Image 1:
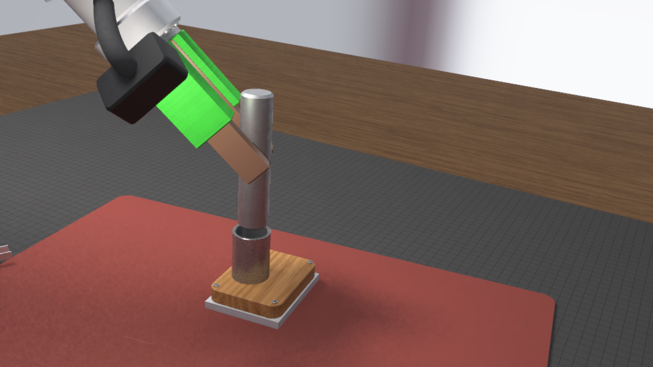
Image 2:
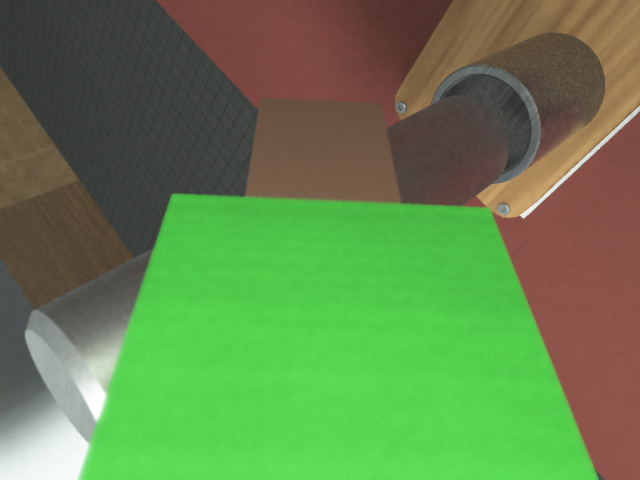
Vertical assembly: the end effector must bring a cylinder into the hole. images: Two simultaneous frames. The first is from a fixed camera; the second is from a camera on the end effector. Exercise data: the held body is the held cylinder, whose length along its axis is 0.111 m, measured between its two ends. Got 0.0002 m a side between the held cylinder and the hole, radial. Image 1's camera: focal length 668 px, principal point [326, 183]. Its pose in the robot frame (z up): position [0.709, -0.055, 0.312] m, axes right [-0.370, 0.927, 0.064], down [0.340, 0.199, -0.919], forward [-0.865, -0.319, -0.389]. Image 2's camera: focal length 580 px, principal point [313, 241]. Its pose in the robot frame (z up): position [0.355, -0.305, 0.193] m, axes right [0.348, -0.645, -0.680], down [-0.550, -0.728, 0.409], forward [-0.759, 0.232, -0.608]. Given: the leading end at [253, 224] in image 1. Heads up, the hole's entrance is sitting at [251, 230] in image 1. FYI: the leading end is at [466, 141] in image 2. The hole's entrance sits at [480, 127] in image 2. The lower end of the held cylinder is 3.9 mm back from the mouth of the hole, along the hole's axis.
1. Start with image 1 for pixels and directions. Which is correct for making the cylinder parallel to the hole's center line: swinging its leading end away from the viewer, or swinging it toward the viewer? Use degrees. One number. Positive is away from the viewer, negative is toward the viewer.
2

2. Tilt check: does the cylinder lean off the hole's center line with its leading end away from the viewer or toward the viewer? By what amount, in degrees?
toward, 2 deg

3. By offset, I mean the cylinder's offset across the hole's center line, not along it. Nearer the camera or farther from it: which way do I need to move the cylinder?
Nearer the camera.

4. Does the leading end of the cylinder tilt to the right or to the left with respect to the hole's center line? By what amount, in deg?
0 deg

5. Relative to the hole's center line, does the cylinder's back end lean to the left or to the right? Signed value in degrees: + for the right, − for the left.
0
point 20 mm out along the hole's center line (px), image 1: [252, 208]
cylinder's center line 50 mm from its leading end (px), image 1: [254, 167]
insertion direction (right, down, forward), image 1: [-0.06, 0.92, 0.39]
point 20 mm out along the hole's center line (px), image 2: [437, 151]
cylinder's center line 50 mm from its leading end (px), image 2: [338, 221]
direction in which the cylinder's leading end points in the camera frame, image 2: [0.69, -0.43, 0.59]
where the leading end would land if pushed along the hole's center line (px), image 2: [474, 137]
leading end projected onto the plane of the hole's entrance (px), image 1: [253, 228]

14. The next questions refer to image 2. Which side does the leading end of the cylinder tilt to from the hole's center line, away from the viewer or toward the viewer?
toward
